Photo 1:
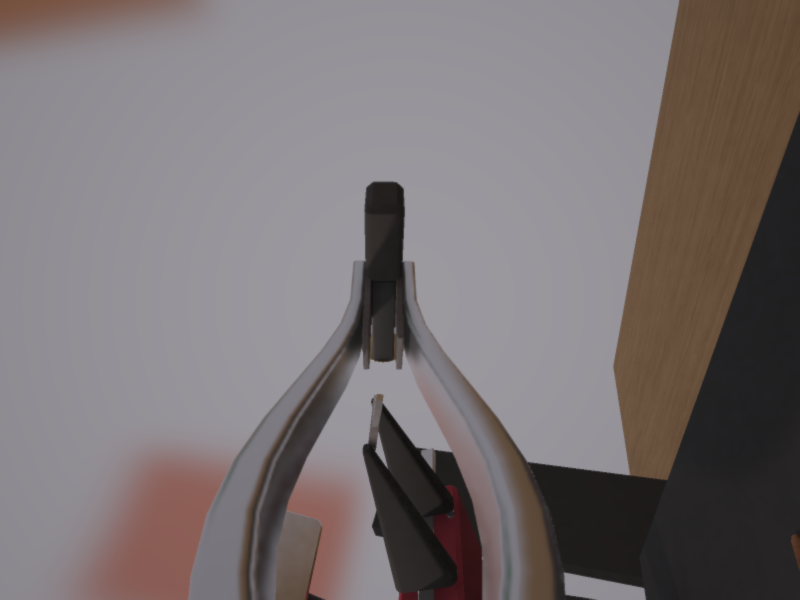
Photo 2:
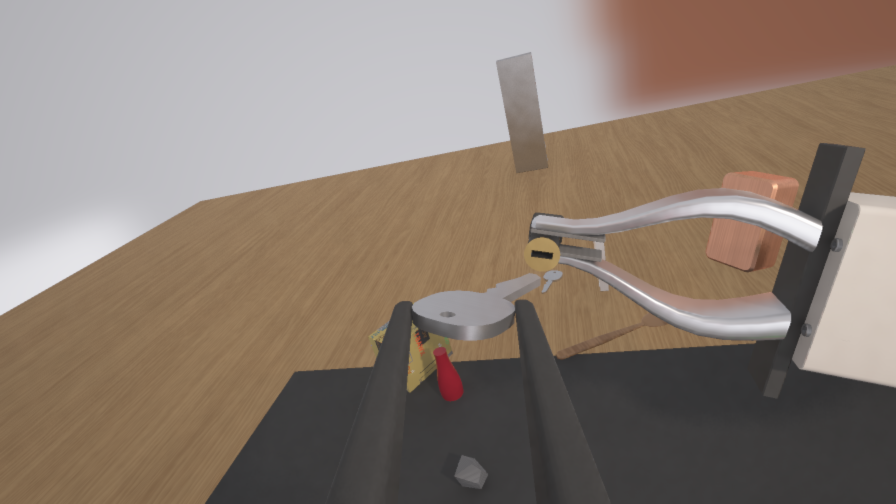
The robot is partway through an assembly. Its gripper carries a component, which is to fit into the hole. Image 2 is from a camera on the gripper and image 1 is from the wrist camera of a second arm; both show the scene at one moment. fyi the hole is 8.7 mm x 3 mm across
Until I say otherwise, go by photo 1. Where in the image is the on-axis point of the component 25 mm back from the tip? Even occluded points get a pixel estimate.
(376,414)
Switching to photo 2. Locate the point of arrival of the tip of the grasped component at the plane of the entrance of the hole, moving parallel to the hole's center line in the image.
(538,251)
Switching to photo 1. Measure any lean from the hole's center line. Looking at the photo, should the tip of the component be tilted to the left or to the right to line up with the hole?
To the left.
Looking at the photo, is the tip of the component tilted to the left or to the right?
To the right.
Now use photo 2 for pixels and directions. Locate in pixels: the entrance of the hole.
(541,254)
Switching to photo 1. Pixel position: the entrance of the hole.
(382,346)
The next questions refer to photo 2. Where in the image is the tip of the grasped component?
(532,277)
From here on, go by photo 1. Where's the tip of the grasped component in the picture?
(379,397)
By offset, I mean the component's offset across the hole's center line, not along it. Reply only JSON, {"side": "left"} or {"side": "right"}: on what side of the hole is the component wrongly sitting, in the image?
{"side": "left"}
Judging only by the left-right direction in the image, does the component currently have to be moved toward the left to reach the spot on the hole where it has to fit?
No
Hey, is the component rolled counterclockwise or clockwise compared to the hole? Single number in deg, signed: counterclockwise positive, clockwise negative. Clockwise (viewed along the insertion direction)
5
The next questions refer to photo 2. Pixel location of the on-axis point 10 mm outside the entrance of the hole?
(540,262)
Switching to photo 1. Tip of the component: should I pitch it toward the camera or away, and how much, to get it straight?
Away, 21°
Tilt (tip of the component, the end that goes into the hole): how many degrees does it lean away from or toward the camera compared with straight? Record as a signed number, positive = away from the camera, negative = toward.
-21°
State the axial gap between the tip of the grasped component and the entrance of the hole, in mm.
29.9
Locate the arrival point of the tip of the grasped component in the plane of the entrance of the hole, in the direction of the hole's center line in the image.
(380,342)
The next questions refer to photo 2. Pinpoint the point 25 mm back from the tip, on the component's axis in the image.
(497,295)
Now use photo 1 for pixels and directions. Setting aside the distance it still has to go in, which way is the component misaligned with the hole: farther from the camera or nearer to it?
Farther
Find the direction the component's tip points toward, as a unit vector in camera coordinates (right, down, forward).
[0.10, -0.48, -0.87]
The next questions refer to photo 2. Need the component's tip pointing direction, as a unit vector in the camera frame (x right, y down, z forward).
[0.57, -0.17, 0.80]
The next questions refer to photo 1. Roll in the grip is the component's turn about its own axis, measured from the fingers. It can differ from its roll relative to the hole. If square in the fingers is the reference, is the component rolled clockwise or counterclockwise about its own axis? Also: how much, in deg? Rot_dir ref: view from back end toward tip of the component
3 degrees clockwise
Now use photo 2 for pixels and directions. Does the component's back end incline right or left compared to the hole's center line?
left
